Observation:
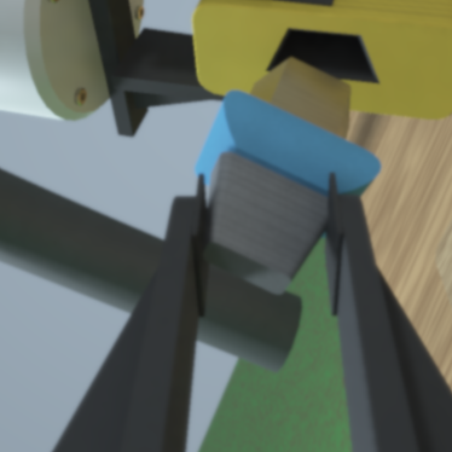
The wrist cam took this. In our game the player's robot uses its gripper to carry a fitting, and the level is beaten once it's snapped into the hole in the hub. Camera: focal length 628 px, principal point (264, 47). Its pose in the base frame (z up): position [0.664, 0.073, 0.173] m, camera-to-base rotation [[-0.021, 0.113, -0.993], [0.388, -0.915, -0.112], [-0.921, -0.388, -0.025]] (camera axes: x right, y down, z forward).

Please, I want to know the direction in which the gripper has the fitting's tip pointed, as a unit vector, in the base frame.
[-0.83, 0.56, -0.06]
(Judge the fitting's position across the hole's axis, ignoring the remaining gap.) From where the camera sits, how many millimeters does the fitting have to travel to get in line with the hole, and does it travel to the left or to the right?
1.1 mm, to the right
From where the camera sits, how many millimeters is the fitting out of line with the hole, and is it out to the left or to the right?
1.1 mm, to the left
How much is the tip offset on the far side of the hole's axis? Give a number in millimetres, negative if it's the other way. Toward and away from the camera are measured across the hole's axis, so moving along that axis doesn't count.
3.1
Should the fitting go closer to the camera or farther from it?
Closer
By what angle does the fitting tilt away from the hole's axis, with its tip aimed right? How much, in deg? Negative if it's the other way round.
5
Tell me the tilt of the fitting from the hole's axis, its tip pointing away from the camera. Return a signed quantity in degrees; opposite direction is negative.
-1
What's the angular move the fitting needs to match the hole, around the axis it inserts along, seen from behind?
20 degrees counterclockwise
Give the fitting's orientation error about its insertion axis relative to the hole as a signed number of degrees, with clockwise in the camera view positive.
20°
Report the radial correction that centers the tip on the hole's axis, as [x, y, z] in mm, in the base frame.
[1.7, 2.8, -0.4]
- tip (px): (311, 86)
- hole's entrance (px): (323, 55)
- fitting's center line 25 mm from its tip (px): (284, 161)
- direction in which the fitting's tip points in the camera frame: [0.29, -0.58, 0.76]
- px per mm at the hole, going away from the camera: 3.2
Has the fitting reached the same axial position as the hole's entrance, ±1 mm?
no
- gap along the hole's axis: 9.0 mm
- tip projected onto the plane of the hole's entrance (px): (316, 63)
